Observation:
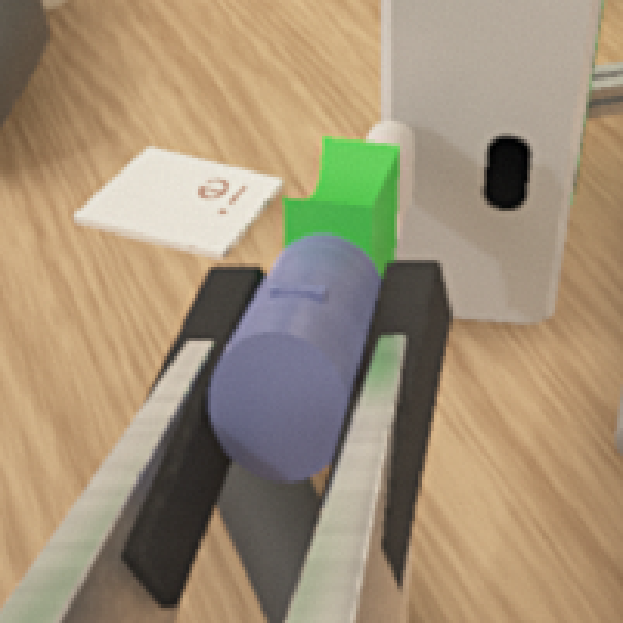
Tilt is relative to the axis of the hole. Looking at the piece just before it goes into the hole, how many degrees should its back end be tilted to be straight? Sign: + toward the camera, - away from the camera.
-10.9°

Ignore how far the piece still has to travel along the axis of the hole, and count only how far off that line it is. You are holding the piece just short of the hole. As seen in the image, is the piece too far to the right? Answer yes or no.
No

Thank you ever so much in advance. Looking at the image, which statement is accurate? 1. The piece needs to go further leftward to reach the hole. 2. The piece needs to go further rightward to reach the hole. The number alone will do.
2

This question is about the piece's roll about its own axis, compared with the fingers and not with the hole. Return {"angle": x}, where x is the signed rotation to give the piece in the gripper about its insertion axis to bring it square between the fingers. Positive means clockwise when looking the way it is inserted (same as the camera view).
{"angle": -9.5}

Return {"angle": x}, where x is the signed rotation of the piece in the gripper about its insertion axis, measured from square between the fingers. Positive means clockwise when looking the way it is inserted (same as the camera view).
{"angle": 9.5}
